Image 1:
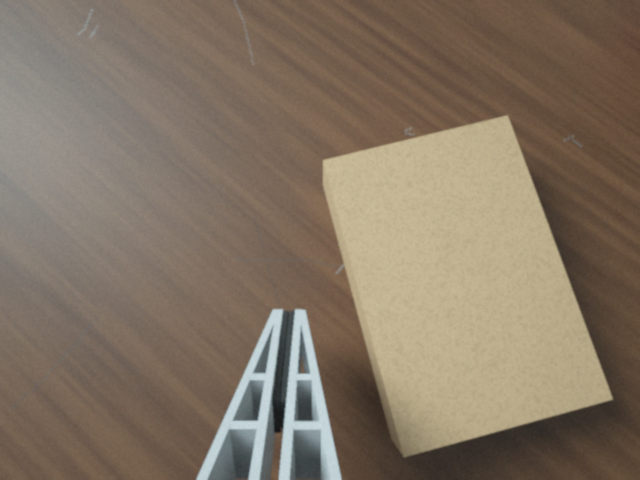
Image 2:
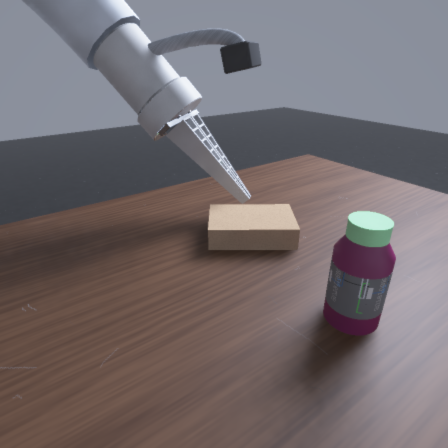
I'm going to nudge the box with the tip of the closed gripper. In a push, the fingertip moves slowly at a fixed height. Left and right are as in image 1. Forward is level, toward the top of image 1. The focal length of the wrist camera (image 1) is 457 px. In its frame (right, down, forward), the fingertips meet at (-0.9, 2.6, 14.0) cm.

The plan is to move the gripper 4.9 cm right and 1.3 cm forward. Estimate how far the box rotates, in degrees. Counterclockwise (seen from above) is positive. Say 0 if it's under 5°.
0

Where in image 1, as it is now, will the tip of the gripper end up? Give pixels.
(445, 282)
